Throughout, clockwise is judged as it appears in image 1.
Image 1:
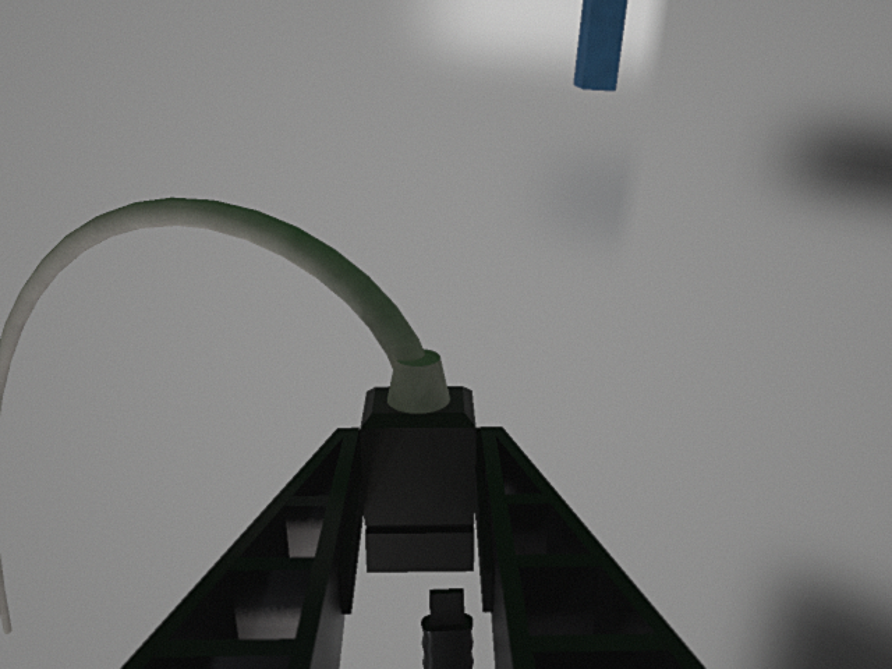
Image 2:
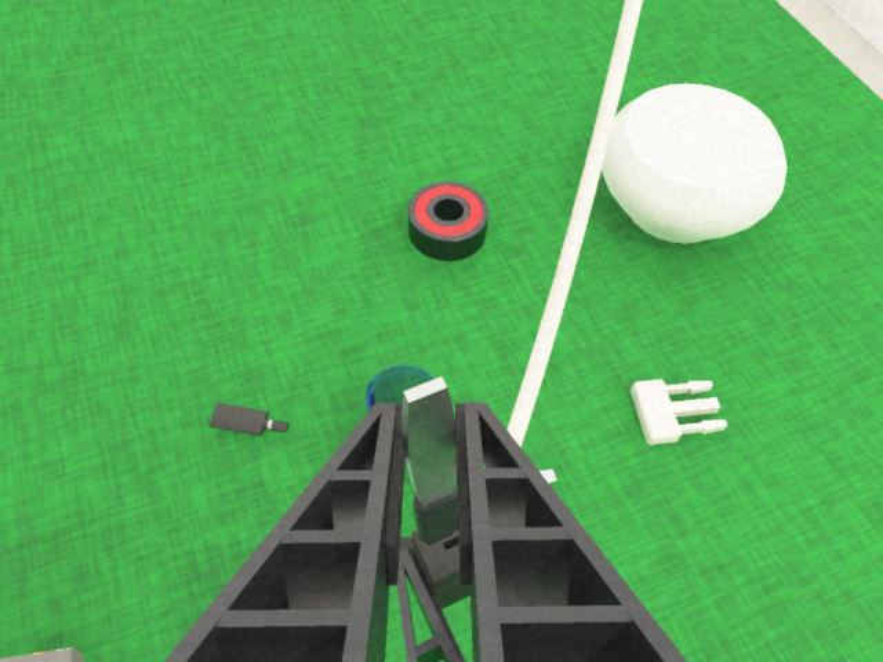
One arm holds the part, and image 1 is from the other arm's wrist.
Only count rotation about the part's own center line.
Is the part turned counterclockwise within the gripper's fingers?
No
